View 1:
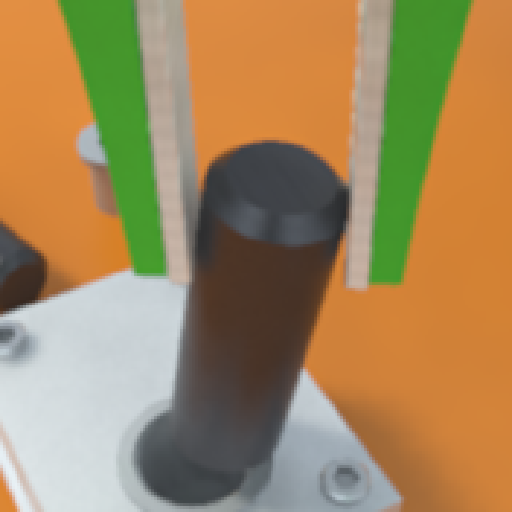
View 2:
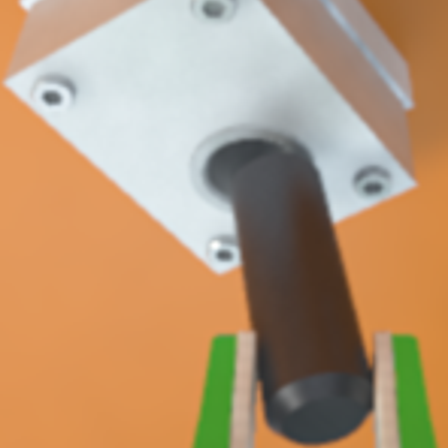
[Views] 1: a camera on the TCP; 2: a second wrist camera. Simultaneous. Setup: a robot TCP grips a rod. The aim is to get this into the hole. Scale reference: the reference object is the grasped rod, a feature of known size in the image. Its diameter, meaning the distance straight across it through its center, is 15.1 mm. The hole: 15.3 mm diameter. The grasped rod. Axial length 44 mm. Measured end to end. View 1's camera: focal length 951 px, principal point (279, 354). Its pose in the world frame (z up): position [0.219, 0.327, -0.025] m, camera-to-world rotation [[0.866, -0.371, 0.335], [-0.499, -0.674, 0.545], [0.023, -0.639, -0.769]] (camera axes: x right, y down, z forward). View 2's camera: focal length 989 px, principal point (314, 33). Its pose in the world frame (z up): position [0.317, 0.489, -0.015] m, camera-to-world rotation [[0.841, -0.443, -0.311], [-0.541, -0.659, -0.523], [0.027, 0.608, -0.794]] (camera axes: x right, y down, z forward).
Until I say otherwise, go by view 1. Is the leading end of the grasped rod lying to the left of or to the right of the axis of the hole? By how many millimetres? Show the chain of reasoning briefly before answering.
Tip at (223, 431), hole at (195, 454)
Gap along the axis ≈ 2.8 mm
Pushed straight in, it lands at (224, 444)
Its miss has a component of 29.4 px to the right
Scale that way ≈ 7.46 px/mm
Offset = 29.4 / 7.46 = 3.9 mm
Answer: right, 3.9 mm
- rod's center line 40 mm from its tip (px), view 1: (274, 207)
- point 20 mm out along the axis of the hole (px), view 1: (187, 359)
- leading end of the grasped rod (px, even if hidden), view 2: (274, 178)
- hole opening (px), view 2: (252, 174)
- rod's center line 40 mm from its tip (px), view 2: (318, 393)
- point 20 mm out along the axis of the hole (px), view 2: (249, 270)
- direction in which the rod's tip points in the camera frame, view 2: [-0.18, -0.59, 0.78]
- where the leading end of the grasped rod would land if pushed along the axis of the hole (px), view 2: (274, 166)
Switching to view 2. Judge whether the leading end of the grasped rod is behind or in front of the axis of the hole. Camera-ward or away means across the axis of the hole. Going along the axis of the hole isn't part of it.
in front
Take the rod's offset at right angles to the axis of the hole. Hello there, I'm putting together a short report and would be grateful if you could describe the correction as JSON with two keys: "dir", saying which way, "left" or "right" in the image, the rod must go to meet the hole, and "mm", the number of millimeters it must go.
{"dir": "left", "mm": 3.6}
